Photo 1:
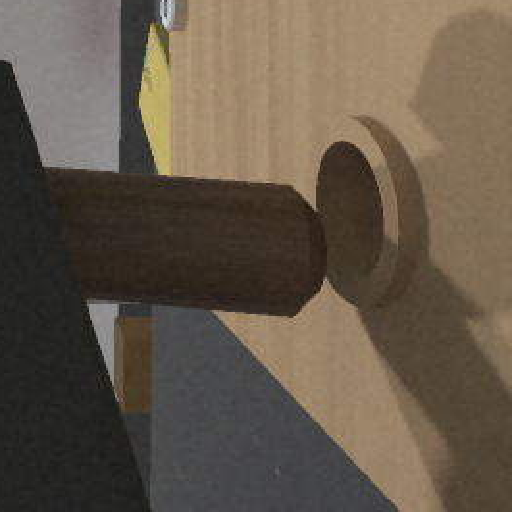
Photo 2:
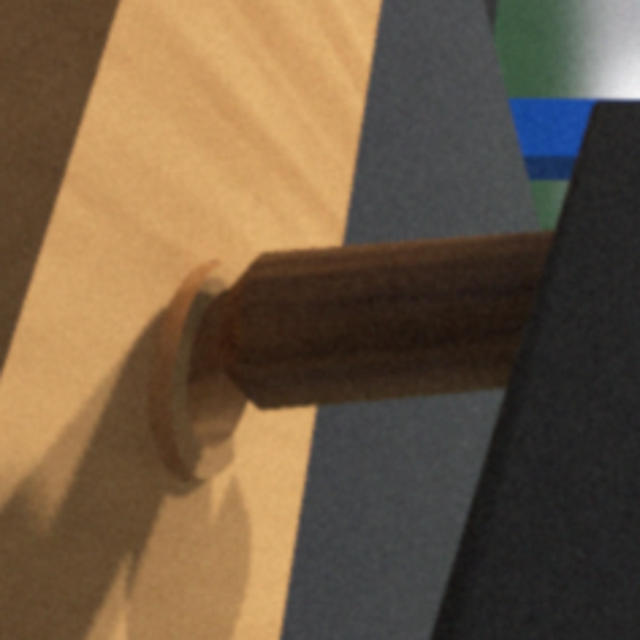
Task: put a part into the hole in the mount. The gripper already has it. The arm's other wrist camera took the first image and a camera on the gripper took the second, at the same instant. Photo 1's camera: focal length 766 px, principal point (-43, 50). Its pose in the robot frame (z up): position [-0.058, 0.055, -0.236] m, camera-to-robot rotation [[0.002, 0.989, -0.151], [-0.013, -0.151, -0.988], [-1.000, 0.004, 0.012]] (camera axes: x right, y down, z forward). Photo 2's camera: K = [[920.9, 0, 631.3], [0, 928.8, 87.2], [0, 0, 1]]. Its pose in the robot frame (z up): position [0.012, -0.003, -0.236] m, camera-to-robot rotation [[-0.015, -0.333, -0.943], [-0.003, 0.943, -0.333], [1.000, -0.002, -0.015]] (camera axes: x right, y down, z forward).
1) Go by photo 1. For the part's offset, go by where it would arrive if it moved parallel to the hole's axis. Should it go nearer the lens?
Yes
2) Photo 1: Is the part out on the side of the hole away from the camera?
Yes
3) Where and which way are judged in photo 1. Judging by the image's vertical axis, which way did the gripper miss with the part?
Down
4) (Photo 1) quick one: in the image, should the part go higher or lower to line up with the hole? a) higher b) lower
a
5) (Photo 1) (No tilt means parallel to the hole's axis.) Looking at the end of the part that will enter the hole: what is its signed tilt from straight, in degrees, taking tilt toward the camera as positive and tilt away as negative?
4.8°
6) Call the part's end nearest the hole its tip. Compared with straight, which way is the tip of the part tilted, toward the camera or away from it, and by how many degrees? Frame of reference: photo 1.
Toward the camera, 4.8°
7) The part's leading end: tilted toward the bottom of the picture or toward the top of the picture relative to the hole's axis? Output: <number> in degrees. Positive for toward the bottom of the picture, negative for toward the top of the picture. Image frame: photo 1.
4.6
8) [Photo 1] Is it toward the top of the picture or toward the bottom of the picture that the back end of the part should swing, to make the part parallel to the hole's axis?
Down
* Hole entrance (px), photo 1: (346, 209)
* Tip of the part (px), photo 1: (311, 251)
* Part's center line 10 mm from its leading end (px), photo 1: (183, 240)
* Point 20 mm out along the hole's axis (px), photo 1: (88, 209)
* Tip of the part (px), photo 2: (237, 332)
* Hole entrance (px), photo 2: (224, 366)
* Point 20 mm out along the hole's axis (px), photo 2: (510, 367)
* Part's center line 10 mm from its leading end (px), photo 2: (389, 319)
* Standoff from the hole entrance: 2 mm
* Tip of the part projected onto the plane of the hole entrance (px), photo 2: (207, 332)
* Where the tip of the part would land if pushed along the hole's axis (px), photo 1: (337, 251)
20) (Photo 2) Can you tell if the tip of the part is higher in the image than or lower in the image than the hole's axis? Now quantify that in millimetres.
2 mm higher
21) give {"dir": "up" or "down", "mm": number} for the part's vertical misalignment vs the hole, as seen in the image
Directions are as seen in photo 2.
{"dir": "up", "mm": 2}
